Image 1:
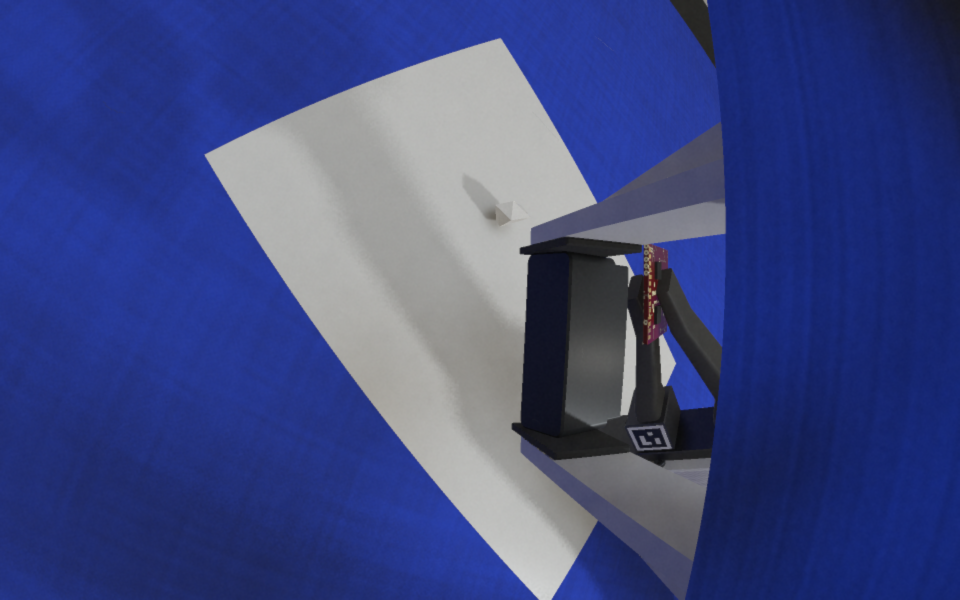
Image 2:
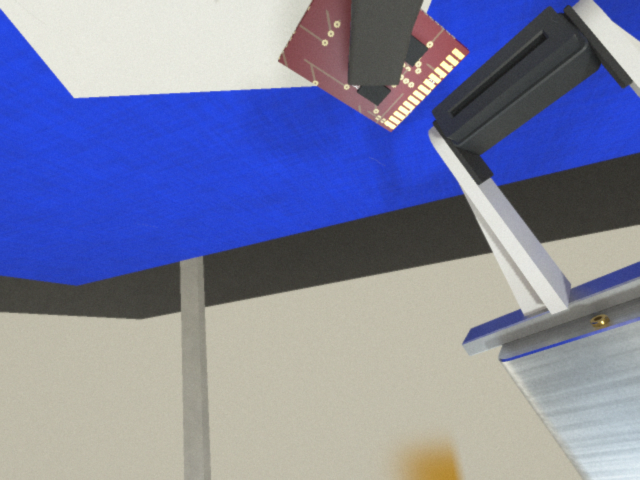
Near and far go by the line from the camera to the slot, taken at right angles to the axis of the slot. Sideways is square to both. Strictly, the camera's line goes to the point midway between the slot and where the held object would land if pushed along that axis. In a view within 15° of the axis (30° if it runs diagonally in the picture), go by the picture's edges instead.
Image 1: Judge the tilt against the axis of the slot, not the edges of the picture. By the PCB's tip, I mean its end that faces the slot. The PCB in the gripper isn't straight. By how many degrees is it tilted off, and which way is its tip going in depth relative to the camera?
23°, tip toward the camera
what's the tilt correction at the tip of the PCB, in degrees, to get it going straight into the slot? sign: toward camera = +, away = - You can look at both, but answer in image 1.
-23°
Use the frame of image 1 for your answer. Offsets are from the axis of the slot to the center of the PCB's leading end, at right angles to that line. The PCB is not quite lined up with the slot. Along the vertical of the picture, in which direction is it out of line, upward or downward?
Upward
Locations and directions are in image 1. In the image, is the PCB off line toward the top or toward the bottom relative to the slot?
Toward the top
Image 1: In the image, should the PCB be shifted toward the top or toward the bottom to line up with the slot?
Toward the bottom
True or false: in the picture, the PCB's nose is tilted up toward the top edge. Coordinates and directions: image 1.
False
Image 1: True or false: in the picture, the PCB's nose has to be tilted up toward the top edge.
True
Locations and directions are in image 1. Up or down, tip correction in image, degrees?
Up 4°
